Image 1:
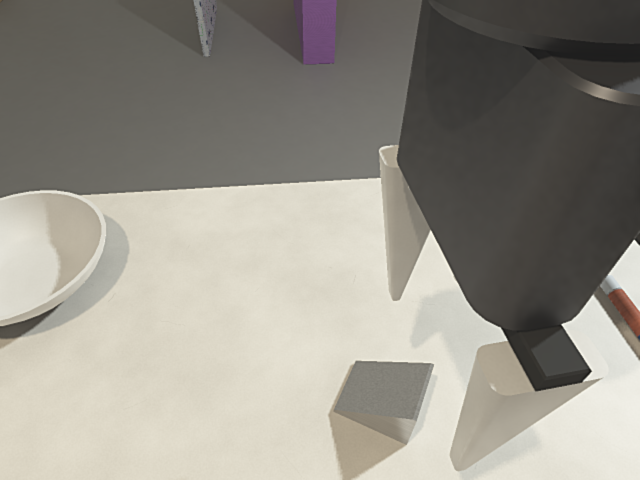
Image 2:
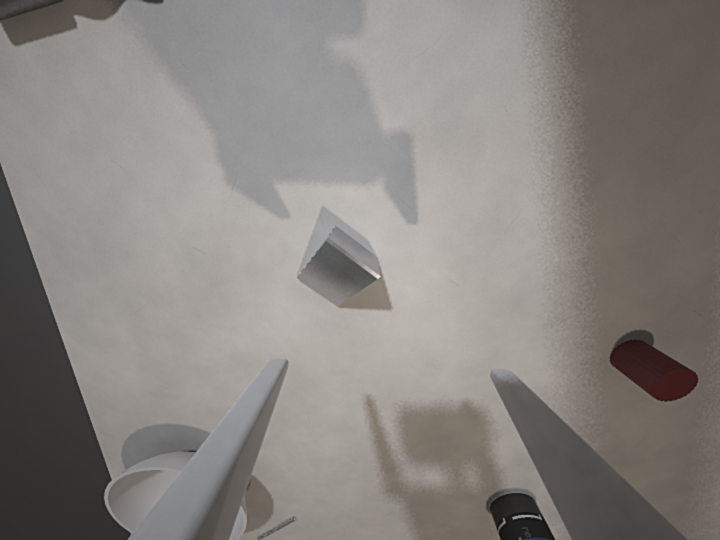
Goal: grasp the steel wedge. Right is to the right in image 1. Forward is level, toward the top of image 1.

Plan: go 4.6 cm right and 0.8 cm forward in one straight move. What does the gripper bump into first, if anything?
Nothing
